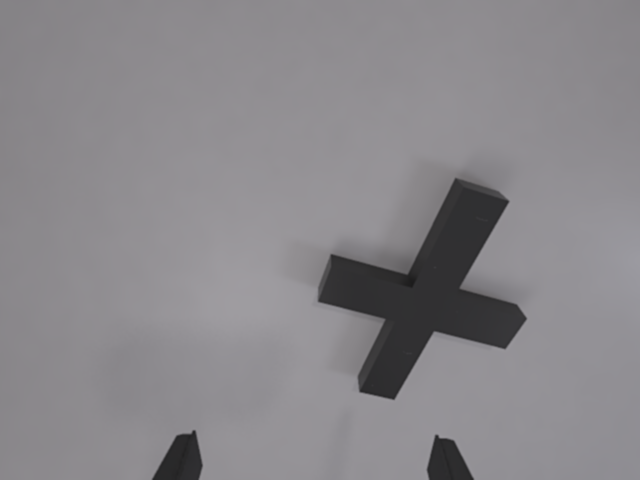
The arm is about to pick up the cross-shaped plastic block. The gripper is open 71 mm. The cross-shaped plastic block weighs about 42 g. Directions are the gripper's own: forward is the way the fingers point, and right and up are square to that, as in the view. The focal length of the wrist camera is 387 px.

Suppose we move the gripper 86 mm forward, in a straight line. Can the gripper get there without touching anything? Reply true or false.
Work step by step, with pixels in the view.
Path of the gripper's tip: (315, 450) to (318, 288)
Height above the table: 82 mm to -4 mm
After 71 mm, a finger hits the cross-shaped plastic block at (393, 321).
Answer: false

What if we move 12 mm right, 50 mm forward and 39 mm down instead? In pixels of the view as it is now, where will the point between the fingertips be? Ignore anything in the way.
(340, 401)

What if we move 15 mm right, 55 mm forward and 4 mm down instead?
(352, 338)

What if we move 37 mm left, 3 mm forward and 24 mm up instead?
(185, 385)

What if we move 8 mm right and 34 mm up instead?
(345, 371)
